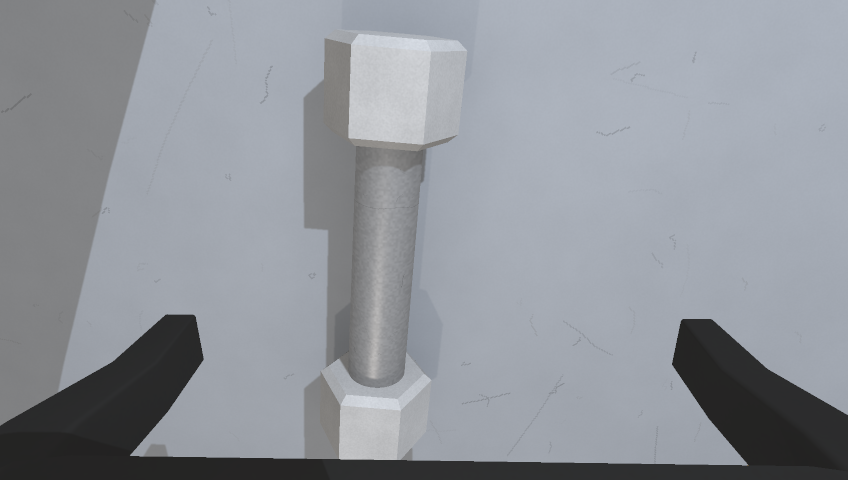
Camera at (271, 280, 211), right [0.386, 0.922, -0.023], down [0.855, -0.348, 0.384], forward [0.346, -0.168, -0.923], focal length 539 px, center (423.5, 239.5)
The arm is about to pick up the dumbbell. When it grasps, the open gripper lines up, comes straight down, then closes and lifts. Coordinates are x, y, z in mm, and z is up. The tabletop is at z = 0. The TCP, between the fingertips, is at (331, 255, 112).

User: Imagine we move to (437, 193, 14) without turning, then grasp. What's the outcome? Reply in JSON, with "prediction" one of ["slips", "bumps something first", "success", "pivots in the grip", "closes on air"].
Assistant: {"prediction": "closes on air"}
